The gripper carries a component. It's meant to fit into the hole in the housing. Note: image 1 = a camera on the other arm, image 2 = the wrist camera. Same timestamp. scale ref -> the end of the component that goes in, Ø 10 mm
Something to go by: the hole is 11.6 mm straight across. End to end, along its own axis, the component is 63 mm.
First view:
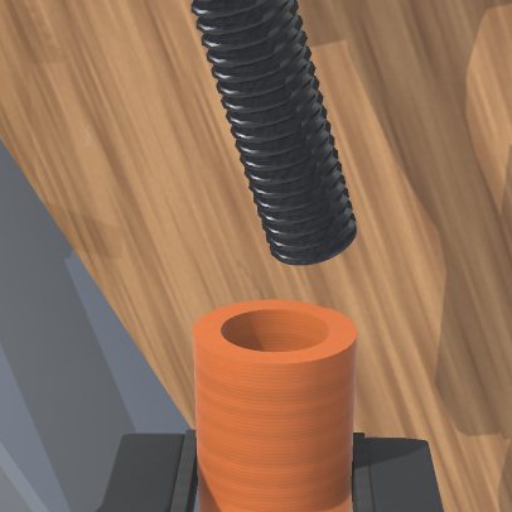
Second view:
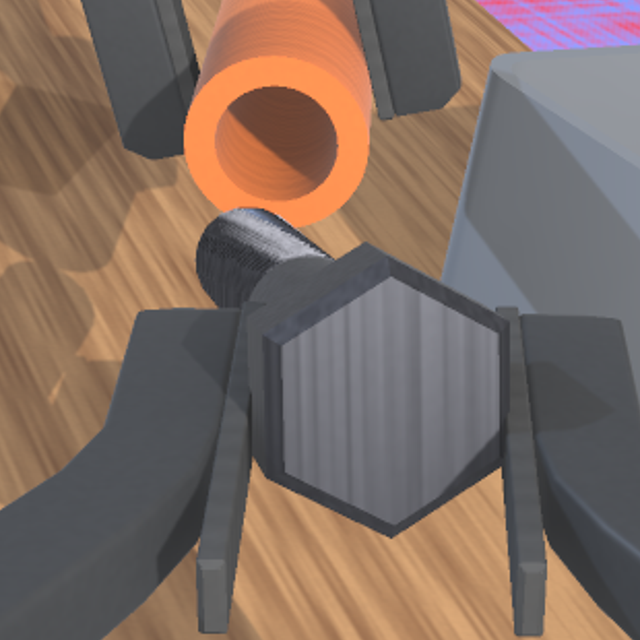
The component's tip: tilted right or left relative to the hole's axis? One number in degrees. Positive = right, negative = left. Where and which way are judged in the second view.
-10
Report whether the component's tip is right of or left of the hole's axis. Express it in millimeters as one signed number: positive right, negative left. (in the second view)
-0.8
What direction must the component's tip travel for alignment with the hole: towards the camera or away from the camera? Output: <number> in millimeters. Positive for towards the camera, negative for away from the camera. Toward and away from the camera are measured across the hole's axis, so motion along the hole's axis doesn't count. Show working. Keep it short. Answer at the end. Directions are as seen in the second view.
The second view: tip at (247, 258), hole at (276, 144)
The first view: tip at (314, 241), hole at (275, 329)
Let g be the gap along the axis, d the offset away from the second view's camera, and s the offset to the right in the second view
s ≈ -0.8 mm
In the second view it looks 10.8 mm out along the axis: 0.36 g + 0.93 d + 0.01 s = 10.8
In the first view it looks 9.6 mm out along the axis: 0.92 g + 0.36 d + 0.15 s = 9.6
Solving: g = 7.1 mm, d = 8.9 mm
Answer: 8.9
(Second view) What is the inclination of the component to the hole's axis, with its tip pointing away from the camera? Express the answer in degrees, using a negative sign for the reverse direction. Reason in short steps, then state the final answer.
Tip at (247, 258)
50 mm back along its center line: (351, 361)
If it were straight, that would be at (191, 554)
The difference has a component of 193.5 px towards the camera
At about 12.62 px/mm, that's 193.5 / 12.62 = 15.3 mm
Its rear end leans asin(15.3 / 50) = 18° that way, so its tip points away from the camera
Answer: 18
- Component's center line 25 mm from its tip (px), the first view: (248, 20)
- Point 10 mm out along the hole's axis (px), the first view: (275, 238)
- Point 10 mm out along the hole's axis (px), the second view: (269, 184)
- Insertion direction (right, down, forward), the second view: [-0.04, -0.44, 0.90]
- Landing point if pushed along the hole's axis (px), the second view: (253, 227)
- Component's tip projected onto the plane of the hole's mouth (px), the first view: (313, 302)
